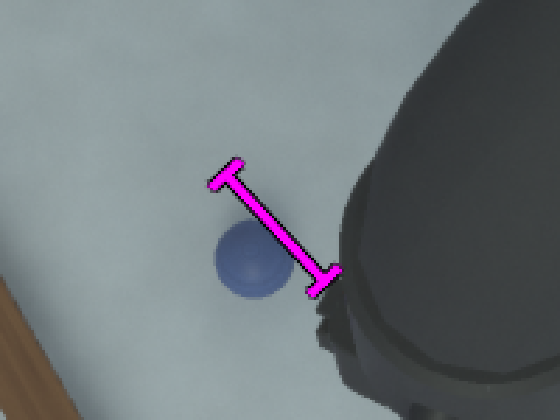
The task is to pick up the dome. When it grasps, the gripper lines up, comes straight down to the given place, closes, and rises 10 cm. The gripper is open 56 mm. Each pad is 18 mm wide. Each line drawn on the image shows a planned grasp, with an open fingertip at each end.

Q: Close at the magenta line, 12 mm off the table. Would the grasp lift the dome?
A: No
